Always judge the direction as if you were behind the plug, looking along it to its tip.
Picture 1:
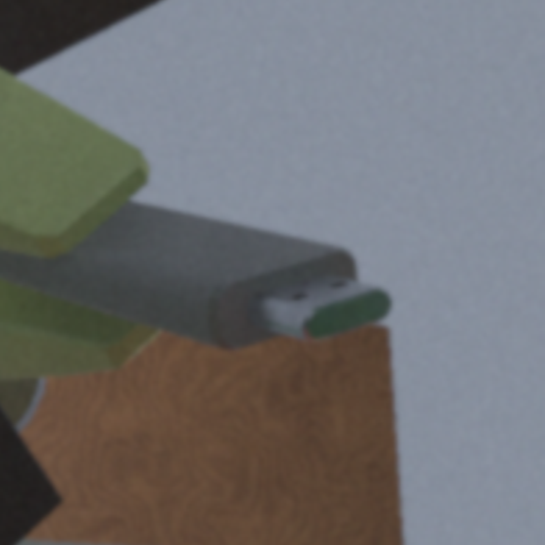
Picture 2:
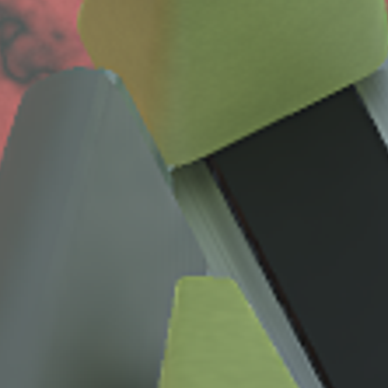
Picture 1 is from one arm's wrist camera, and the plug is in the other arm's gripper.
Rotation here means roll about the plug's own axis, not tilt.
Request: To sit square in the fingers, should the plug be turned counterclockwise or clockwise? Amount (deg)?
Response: clockwise, 25°
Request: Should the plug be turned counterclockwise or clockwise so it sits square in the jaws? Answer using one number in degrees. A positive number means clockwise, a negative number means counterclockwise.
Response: 25
